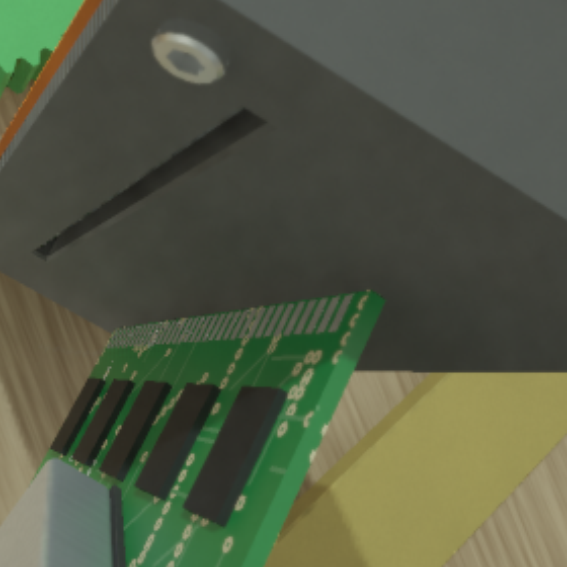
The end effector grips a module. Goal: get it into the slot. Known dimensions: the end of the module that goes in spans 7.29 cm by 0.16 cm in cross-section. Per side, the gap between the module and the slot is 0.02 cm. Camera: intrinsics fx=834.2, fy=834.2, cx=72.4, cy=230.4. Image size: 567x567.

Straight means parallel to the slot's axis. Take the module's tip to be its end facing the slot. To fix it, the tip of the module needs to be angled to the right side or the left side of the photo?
It needs to be angled to the left side.

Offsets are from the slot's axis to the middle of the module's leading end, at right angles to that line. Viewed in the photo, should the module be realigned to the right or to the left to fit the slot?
Left

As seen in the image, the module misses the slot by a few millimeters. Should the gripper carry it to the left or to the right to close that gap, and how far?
To the left, 16 mm

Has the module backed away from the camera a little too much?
Yes
